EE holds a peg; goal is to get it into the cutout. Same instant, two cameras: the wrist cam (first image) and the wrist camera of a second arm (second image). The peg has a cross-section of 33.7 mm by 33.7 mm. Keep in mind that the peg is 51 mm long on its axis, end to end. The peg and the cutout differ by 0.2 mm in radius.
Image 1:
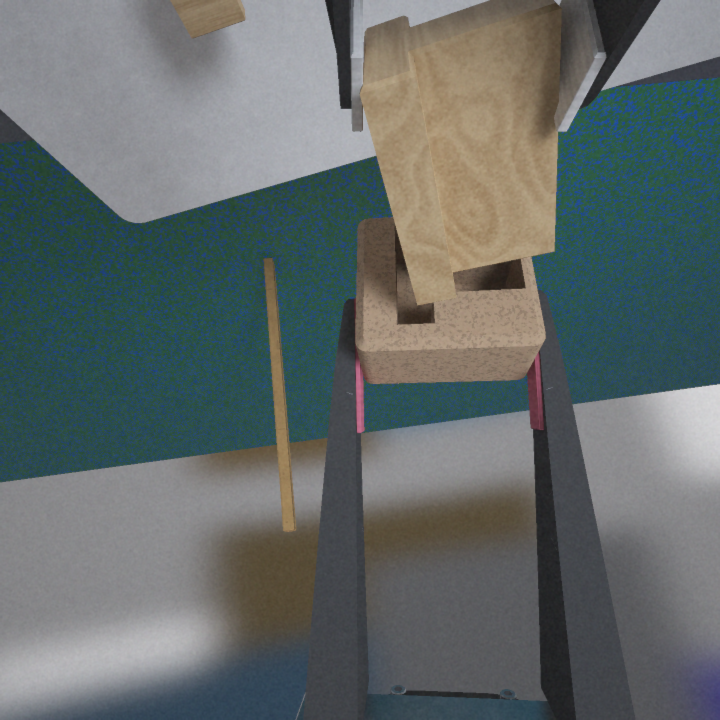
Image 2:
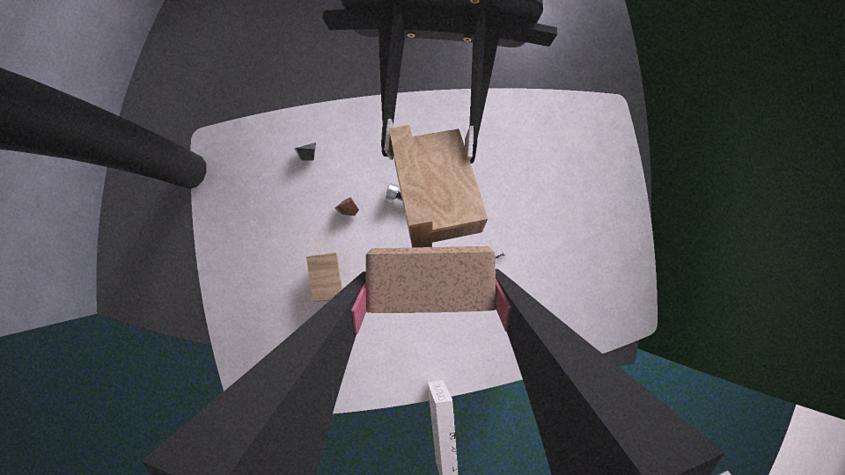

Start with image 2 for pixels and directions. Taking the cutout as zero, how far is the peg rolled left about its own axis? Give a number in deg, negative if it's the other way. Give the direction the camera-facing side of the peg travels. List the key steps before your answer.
Across its tip, its midline runs from x=413, y=241 to x=484, y=227
Matched to the cutout, that would run from x=413, y=242 to x=484, y=226
So it's rolled about 2° right
=> -2
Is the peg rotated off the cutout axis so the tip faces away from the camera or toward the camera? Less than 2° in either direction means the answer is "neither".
Toward
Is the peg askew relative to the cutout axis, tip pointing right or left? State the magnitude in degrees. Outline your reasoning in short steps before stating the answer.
Tip at x=449, y=234
50 mm back along its center line: x=425, y=143
If it were straight, that would be at x=445, y=128
The difference has a component of 20.8 px left
At about 2.06 px/mm, that's 20.8 / 2.06 = 10.1 mm
Its rear end leans asin(10.1 / 50) = 12° that way, so its tip points right
=> Right, 12°
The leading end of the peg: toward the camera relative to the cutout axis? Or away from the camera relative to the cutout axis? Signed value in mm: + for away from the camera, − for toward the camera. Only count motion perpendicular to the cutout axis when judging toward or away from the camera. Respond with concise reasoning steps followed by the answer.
Image 2: tip at x=449, y=234, cutout at x=438, y=250
Image 1: tip at x=478, y=250, cutout at x=457, y=268
Let g be the gap along the axis, d the offset away from image 2's camera, and s the offset to the right in image 2
s ≈ 4.7 mm
In image 2 it looks 7.0 mm out along the axis: 1.0 g - 0.06 d = 7.0
In image 1 it looks 5.1 mm out along the axis: 0.61 g + 0.79 d + 0.12 s = 5.1
Solving: g = 7.0 mm, d = 0.3 mm
=> +0.3
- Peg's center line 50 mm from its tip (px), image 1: x=451, y=29
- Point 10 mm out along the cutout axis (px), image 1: x=461, y=244
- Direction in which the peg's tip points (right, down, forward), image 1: [0.29, 0.62, 0.73]
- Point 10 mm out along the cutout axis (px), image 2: x=438, y=227
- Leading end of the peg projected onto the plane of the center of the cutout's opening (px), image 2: x=449, y=250
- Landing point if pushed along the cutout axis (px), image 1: x=475, y=267
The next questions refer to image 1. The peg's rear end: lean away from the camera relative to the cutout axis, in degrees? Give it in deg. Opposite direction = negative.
+11
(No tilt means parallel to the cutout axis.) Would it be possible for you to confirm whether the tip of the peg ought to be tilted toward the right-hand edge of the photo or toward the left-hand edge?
It ought to be tilted toward the left-hand edge.
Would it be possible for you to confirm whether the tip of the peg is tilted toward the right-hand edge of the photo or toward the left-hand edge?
It is tilted toward the right-hand edge.
